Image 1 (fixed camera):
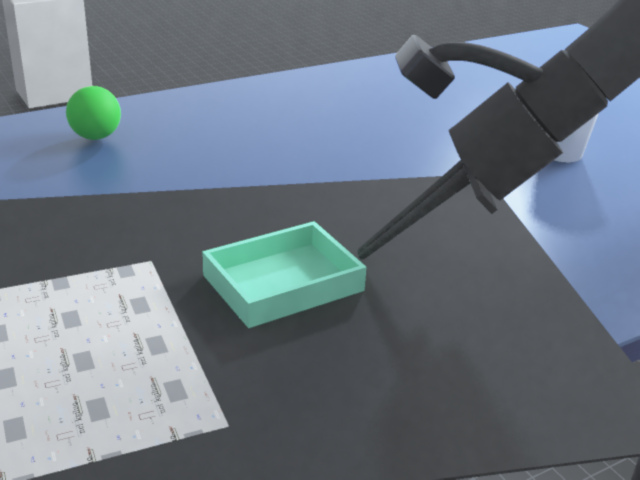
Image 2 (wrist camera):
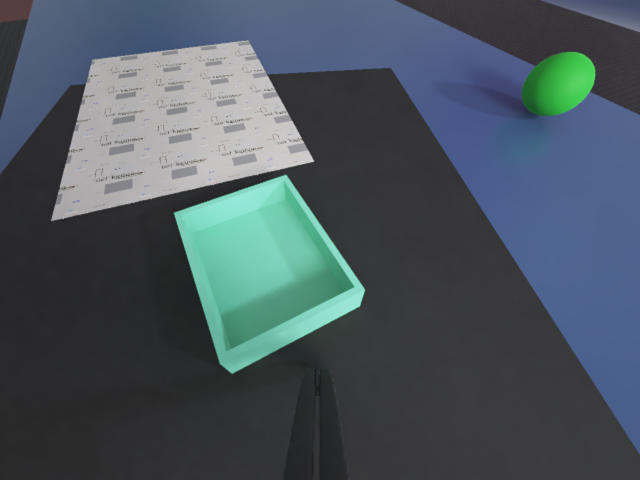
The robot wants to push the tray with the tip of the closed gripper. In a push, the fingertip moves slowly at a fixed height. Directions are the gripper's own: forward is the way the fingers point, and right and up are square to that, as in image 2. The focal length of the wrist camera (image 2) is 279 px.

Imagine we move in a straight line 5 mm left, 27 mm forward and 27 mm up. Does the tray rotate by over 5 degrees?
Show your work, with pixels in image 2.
The push goes from (317, 372) to (311, 303).
In image 2, it goes mostly up.
The center of mass is at (264, 261).
The push's line passes right of the center of mass.
Pushing up, right of the center of mass, turns it counterclockwise.
Answer: Yes.

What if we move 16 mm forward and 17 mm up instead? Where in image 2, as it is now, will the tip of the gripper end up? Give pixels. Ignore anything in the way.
(318, 327)
